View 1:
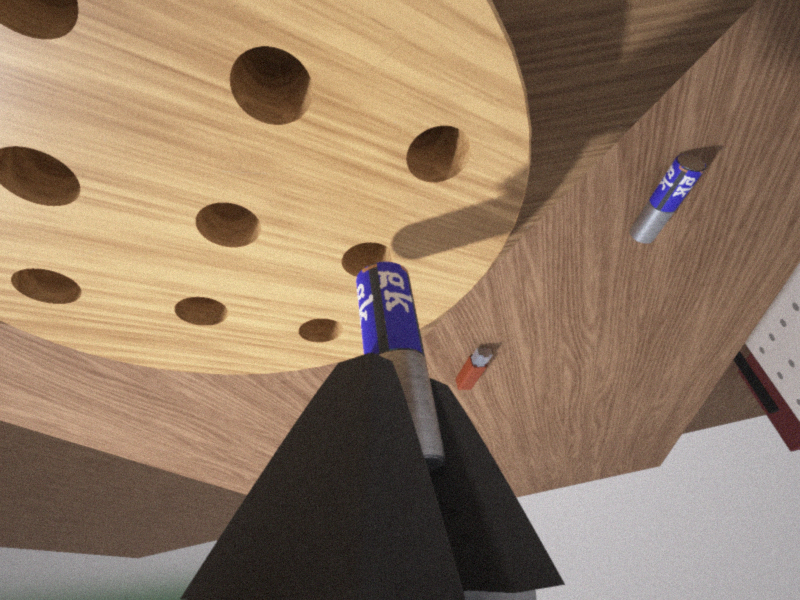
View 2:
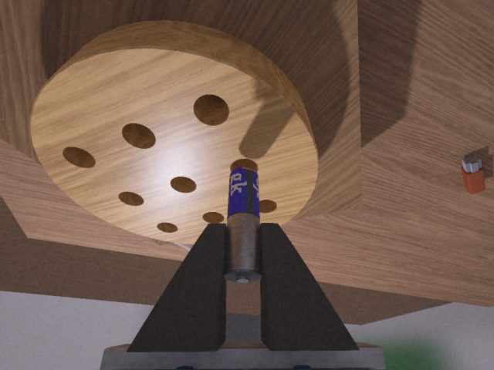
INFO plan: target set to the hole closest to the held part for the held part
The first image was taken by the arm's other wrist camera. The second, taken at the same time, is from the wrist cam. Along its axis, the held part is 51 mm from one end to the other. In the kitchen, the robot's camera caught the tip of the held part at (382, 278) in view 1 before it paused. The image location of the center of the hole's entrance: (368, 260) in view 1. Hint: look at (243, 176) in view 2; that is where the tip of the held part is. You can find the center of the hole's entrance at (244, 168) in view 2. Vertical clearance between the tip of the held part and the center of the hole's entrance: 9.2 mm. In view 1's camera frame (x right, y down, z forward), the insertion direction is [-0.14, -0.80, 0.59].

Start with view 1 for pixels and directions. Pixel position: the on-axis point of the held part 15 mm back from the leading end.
(389, 324)
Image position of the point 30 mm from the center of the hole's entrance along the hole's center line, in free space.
(379, 351)
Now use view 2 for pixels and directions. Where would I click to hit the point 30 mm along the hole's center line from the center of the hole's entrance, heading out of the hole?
(243, 216)
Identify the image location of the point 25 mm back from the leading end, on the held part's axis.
(243, 219)
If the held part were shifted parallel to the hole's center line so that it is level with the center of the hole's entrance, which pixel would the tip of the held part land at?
(244, 163)
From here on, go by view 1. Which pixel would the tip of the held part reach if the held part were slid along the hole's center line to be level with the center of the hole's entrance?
(378, 253)
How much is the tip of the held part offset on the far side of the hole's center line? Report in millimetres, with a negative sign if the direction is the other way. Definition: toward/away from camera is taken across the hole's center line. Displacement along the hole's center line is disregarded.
-2.6
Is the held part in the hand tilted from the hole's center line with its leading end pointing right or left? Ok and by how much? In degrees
0 degrees
